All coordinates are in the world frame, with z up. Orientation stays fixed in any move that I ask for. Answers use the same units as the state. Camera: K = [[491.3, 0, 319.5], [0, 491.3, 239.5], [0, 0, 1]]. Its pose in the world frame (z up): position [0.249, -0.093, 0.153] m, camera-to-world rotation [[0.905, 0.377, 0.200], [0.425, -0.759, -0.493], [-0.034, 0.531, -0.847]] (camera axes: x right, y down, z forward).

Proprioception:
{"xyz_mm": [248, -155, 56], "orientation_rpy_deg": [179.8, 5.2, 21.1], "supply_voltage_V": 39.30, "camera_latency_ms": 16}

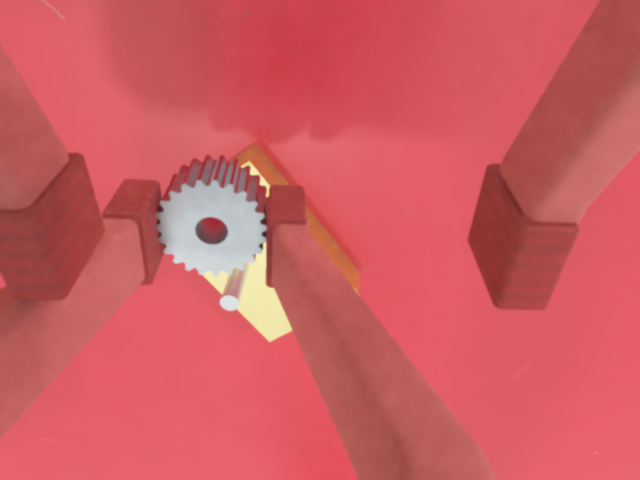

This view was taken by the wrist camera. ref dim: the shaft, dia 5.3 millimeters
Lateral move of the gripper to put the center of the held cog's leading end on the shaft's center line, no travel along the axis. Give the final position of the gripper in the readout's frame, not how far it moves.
[261, -185, 56]
